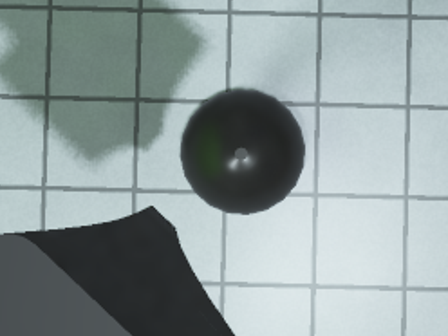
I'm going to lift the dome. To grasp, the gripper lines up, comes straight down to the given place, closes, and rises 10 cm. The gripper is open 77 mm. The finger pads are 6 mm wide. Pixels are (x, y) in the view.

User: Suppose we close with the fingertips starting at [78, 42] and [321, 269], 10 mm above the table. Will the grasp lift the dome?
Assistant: No
